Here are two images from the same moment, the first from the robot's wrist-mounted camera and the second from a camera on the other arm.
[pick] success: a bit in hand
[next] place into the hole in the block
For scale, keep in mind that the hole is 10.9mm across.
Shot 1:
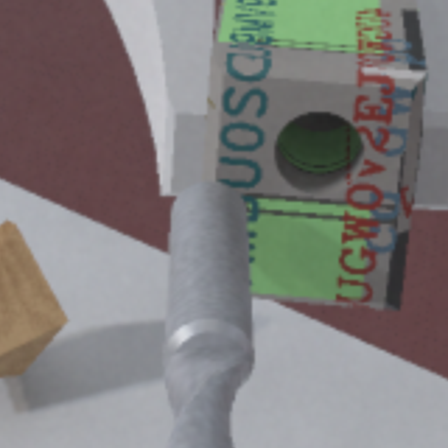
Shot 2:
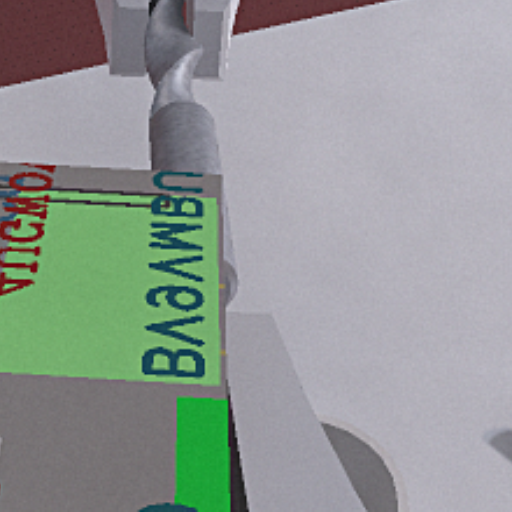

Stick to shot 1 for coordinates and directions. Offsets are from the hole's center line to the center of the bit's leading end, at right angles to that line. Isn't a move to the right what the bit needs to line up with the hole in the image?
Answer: Yes
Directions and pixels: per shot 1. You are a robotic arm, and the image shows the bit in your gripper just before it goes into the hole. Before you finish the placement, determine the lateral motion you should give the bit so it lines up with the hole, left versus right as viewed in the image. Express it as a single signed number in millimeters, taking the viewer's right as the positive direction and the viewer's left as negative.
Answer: +13 mm
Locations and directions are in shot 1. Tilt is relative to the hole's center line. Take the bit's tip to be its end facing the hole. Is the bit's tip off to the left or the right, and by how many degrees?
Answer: The left, 3.9°
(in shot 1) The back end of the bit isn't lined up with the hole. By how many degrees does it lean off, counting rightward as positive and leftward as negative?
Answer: +3.9°
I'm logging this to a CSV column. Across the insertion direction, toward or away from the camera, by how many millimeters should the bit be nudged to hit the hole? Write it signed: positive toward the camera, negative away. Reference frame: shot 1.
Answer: 8
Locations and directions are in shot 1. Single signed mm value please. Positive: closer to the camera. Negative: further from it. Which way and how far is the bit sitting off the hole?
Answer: -8
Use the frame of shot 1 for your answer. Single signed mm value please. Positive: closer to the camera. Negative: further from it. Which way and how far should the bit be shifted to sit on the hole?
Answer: 8
